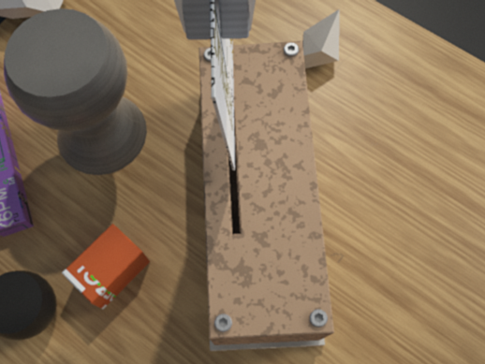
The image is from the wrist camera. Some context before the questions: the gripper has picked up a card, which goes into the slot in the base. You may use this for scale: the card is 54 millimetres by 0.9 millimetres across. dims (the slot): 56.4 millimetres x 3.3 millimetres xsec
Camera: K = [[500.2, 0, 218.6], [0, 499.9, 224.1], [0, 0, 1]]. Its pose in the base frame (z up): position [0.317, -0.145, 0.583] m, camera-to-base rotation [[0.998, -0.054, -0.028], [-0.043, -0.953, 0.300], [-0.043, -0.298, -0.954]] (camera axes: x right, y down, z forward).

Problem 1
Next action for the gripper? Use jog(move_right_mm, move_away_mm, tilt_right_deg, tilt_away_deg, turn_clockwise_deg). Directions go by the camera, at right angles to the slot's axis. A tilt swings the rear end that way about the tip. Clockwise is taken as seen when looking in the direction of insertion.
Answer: jog(-0.9, -22.7, 3, 12, -3)
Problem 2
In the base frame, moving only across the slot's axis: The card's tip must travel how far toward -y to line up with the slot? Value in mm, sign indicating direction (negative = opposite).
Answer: 22.6
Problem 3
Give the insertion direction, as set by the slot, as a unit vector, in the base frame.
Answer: [0.00, 0.00, -1.00]
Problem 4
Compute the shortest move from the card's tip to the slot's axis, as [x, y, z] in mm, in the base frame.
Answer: [-1.4, -22.6, 0.0]
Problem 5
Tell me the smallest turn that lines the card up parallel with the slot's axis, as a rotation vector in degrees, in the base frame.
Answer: [-12, 3, 0]
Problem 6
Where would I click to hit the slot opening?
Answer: (232, 168)
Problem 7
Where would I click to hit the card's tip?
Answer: (232, 104)
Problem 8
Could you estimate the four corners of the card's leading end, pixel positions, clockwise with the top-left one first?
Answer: (230, 43), (232, 43), (234, 166), (232, 166)
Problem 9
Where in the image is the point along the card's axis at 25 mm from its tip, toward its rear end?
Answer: (228, 81)
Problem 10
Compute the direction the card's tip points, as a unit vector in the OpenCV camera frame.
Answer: [0.08, 0.09, 0.99]
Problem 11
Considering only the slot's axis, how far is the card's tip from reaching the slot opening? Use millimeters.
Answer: 12.4 mm
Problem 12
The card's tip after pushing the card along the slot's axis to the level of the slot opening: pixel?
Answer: (233, 119)
